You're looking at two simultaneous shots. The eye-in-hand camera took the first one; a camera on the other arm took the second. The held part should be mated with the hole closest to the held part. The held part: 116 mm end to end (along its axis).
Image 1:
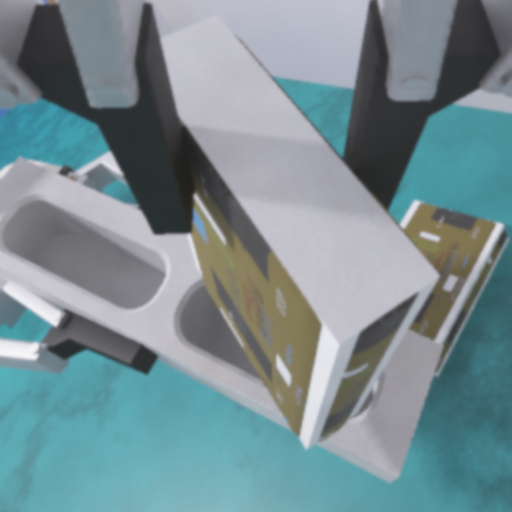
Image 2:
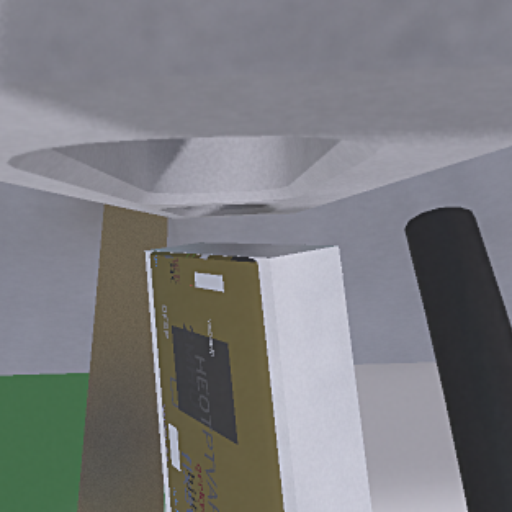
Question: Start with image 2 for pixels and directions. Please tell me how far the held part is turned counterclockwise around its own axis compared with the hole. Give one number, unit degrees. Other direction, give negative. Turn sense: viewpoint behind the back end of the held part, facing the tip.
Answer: -30.6

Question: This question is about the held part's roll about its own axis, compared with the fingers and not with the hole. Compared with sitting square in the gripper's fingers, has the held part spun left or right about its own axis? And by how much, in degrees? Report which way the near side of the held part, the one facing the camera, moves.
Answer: left, 30.9°

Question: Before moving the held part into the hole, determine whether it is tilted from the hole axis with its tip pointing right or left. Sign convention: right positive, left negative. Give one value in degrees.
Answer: -3.9

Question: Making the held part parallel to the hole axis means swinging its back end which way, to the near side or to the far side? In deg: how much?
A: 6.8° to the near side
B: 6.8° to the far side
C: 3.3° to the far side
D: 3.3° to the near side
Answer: D

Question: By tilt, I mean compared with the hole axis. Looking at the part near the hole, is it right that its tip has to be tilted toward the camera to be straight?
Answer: No
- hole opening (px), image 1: [275, 344]
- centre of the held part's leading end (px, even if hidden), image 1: [272, 336]
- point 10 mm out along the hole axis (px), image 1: [272, 337]
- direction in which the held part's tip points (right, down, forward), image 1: [-0.01, 0.57, 0.82]
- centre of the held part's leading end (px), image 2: [226, 248]
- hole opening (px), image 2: [224, 211]
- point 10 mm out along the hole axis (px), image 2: [225, 246]
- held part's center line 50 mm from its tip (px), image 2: [244, 430]
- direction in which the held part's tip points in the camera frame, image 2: [-0.11, -0.99, 0.13]
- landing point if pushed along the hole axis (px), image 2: [224, 211]
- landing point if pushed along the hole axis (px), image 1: [275, 344]
